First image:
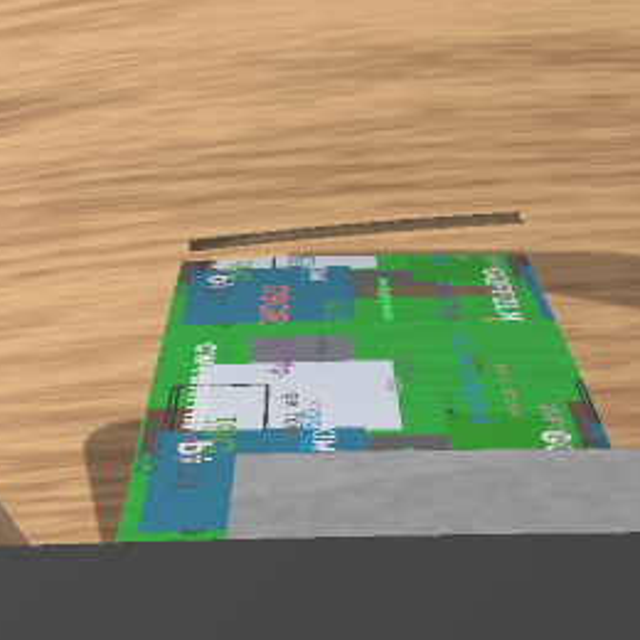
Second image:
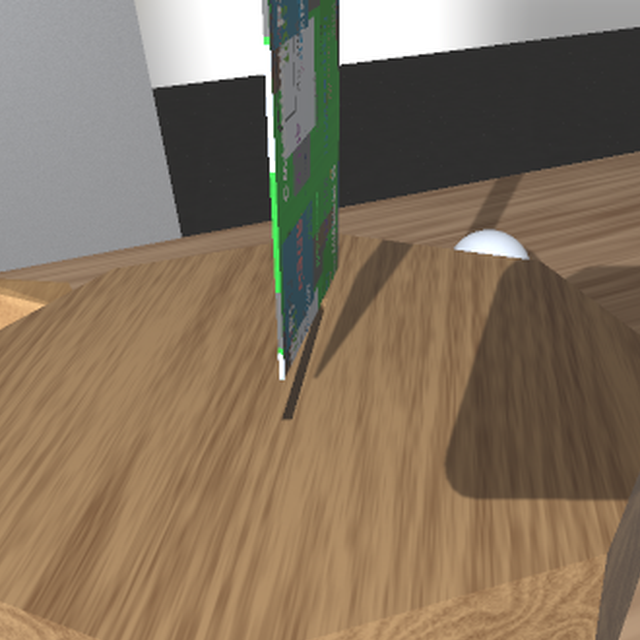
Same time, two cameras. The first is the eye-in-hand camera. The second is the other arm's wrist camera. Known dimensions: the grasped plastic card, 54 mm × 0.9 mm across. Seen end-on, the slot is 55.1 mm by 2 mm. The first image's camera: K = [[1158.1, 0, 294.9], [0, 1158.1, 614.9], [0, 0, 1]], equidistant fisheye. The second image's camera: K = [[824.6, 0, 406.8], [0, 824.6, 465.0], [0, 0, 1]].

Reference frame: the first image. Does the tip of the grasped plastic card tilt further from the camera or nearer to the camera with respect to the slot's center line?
nearer
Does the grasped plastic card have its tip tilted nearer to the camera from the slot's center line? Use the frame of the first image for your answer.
yes
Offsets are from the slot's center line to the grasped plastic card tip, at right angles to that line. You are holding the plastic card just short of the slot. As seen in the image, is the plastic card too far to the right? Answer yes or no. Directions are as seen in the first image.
No
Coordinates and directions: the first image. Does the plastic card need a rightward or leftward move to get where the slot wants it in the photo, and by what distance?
Rightward, 1.1 mm
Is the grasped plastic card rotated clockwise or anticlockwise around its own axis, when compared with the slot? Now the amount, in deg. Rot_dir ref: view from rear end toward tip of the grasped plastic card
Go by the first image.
4.2 degrees clockwise
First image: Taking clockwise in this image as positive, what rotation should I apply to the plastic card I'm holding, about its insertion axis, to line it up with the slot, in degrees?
-4.2°
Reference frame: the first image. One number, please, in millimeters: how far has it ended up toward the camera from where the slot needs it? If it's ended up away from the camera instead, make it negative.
-2.2 mm
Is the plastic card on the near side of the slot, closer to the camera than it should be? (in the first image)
No
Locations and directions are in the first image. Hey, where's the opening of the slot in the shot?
(357, 229)
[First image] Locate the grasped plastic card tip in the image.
(354, 257)
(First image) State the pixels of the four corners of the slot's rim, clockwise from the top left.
(190, 240), (522, 211), (523, 223), (192, 251)
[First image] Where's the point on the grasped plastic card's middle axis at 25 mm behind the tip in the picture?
(361, 323)
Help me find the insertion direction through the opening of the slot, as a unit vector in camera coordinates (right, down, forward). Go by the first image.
[0.01, -0.56, 0.83]
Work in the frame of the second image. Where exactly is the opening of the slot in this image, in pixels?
(307, 351)
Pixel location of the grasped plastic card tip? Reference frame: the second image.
(312, 316)
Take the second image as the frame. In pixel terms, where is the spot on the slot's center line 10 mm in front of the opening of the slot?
(302, 309)
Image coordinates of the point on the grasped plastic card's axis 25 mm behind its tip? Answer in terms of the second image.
(310, 198)
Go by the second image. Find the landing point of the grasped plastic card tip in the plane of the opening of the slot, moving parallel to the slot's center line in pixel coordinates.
(317, 353)
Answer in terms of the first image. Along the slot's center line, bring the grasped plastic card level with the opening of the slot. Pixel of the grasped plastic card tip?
(352, 243)
